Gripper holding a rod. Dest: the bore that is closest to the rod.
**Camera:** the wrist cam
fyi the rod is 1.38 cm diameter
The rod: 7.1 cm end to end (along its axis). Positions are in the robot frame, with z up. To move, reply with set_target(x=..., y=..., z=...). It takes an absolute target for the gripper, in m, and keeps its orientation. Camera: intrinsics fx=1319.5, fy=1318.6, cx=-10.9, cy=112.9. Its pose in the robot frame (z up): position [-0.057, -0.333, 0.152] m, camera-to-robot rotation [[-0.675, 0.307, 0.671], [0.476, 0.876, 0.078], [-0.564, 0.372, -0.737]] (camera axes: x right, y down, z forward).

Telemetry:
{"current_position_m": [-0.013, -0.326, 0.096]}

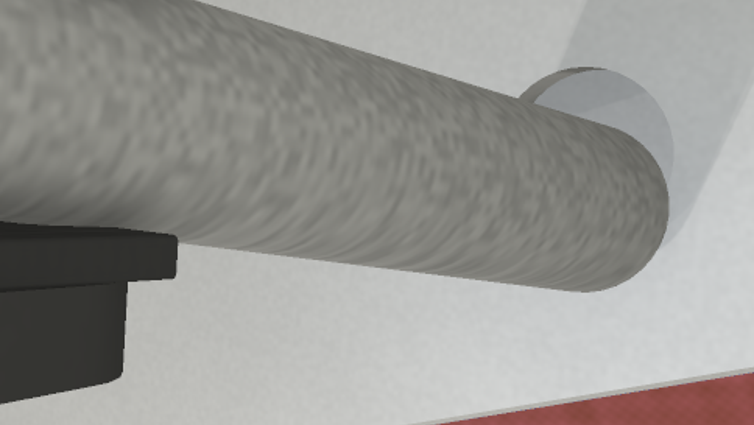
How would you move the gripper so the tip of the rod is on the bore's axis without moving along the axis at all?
set_target(x=-0.014, y=-0.330, z=0.094)
